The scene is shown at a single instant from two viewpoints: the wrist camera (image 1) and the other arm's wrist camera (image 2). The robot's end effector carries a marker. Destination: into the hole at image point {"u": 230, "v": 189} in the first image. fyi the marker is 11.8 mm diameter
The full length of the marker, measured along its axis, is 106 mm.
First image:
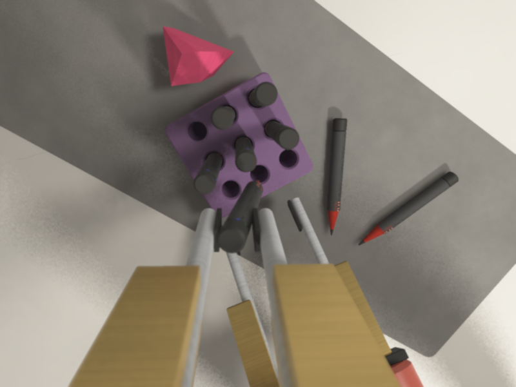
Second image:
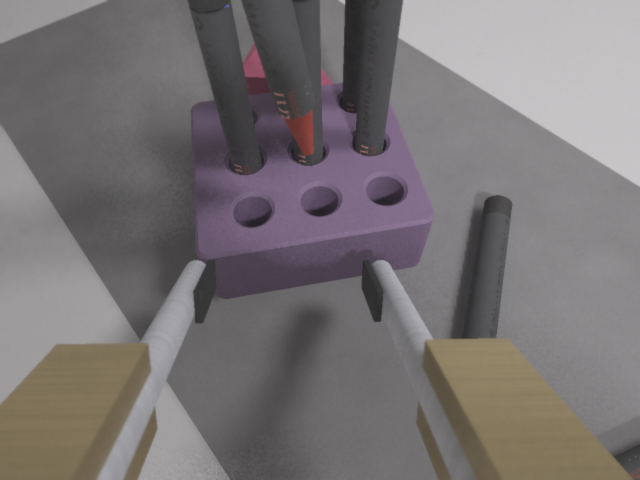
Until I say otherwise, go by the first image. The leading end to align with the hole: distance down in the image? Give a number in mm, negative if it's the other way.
11.1
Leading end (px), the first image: (258, 180)
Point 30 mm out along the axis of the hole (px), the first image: (229, 200)
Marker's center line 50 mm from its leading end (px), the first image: (249, 200)
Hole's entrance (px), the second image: (252, 209)
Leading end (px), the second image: (311, 165)
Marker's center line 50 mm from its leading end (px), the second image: (273, 25)
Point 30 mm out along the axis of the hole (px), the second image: (238, 152)
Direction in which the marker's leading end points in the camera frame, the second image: [0.18, 0.57, 0.80]
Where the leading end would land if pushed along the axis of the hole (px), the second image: (313, 199)
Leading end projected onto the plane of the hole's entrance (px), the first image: (256, 175)
